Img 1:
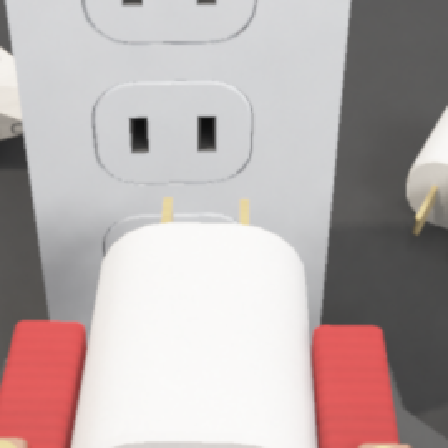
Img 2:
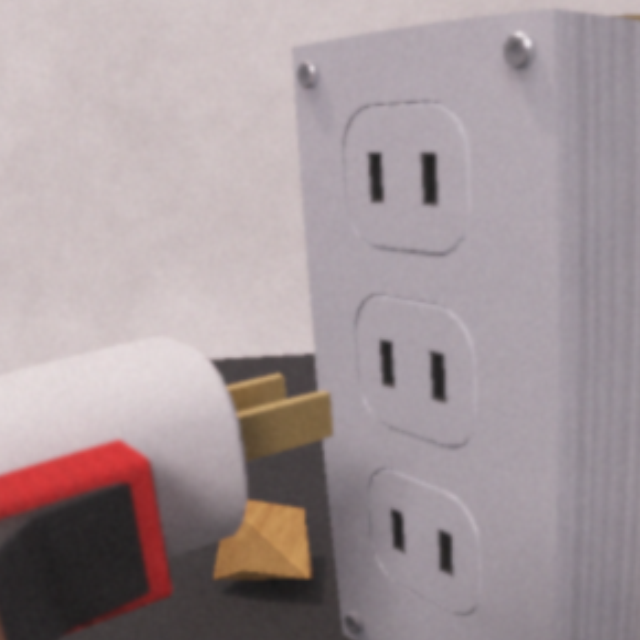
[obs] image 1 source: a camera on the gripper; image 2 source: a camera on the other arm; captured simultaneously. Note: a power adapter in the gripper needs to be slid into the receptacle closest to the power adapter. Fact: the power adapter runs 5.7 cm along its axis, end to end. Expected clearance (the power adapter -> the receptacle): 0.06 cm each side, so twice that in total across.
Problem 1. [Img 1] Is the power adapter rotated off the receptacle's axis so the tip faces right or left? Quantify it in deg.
Right, 3°

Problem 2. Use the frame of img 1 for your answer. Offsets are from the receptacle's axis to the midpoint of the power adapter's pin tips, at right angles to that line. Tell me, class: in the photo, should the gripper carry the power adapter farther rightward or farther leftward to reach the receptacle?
It should carry it farther leftward.
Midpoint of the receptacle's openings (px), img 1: (173, 134)
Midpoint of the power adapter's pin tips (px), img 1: (206, 211)
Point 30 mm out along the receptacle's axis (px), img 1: (174, 241)
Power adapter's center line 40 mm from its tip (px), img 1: (197, 396)
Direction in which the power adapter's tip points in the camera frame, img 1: [0.01, -0.59, 0.80]
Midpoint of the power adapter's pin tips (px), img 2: (306, 403)
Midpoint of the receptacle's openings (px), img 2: (411, 370)
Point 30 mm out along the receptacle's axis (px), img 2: (256, 417)
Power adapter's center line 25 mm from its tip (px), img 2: (146, 447)
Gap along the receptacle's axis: 24.7 mm
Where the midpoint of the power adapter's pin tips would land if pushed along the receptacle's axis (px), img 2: (434, 365)
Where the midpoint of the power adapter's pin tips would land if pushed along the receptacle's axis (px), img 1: (202, 126)

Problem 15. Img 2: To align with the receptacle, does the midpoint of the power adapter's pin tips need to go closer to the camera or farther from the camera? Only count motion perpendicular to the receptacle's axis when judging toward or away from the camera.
Farther

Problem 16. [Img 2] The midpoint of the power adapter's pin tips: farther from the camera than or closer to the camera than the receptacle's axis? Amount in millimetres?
Closer, 5.8 mm
